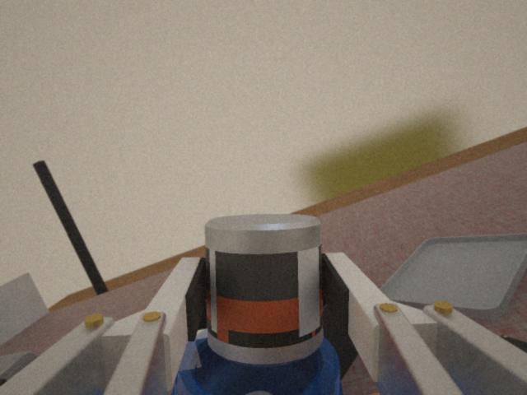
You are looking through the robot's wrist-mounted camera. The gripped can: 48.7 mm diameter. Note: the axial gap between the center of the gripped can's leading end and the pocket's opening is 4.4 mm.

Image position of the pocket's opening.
[256, 356]
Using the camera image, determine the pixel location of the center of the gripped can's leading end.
[265, 339]
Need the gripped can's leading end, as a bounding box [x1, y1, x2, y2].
[212, 319, 318, 366]
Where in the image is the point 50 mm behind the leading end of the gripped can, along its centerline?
[262, 222]
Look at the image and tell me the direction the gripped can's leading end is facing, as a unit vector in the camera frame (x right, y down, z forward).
[0.02, 1.00, 0.02]
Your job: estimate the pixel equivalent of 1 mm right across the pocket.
2.4
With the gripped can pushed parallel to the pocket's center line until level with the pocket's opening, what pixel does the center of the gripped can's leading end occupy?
[265, 349]
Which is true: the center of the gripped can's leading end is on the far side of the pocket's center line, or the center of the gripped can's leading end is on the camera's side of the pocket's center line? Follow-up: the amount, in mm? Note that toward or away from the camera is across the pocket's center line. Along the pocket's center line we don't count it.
Far side, 5.2 mm
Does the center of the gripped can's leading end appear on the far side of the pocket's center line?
Yes
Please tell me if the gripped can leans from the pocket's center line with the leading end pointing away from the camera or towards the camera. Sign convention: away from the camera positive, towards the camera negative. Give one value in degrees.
-7
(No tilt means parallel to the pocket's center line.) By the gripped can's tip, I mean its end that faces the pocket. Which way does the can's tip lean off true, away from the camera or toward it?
Toward
